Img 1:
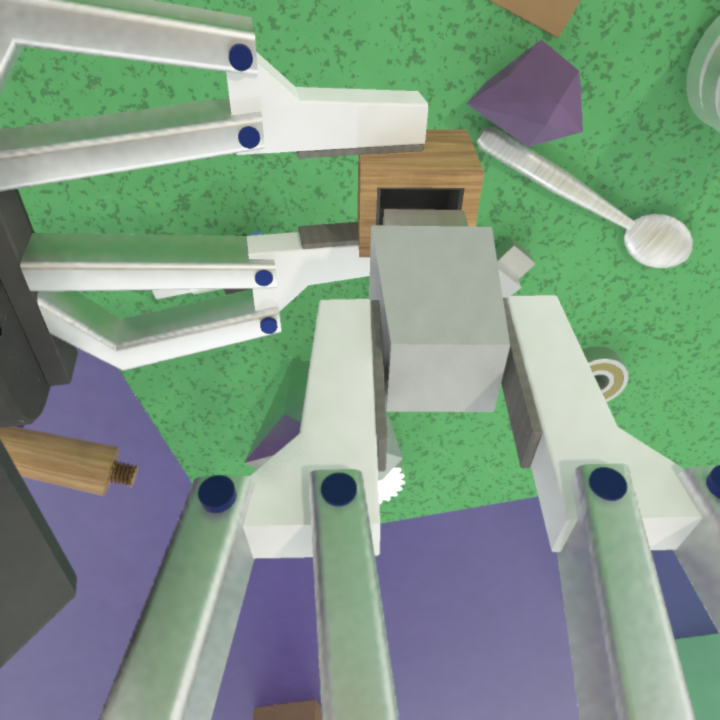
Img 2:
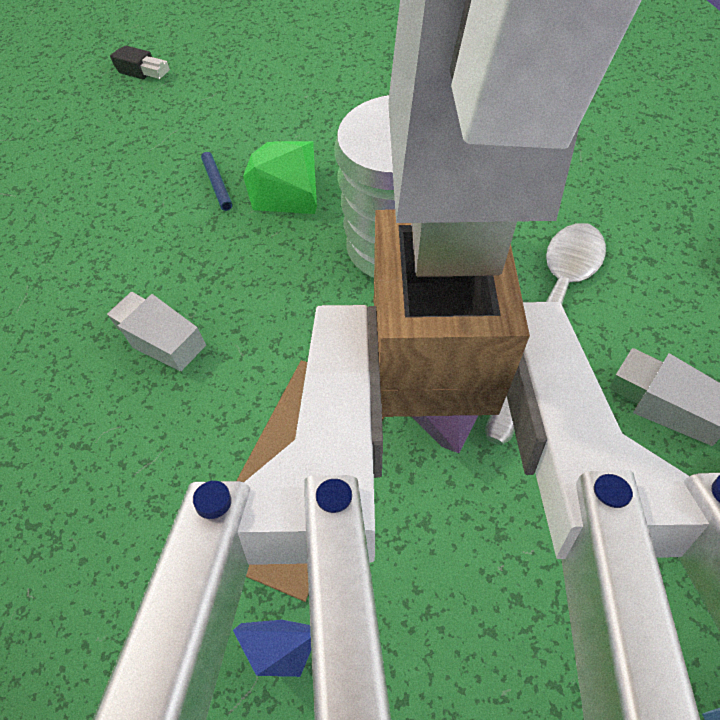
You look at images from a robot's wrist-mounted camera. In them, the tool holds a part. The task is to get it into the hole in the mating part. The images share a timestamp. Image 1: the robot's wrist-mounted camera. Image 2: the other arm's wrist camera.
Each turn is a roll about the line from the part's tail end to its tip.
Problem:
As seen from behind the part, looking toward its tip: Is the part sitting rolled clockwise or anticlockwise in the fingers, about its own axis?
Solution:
clockwise

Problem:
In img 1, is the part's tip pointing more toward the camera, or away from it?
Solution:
away

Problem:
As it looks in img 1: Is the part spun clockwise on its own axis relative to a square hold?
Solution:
yes
